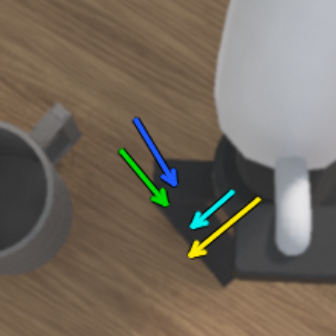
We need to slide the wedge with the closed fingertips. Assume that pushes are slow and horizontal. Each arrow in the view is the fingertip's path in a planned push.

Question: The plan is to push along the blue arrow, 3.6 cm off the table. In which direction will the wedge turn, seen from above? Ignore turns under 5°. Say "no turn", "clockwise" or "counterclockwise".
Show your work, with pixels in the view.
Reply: The push goes from (136, 120) to (174, 184).
In the view, it goes mostly down.
The center of mass is at (192, 218). Projected to the push's height, it's at (191, 213).
The push's line passes through the center of mass.
Pushing down, through the center of mass, slides it with almost no turn.
Answer: no turn
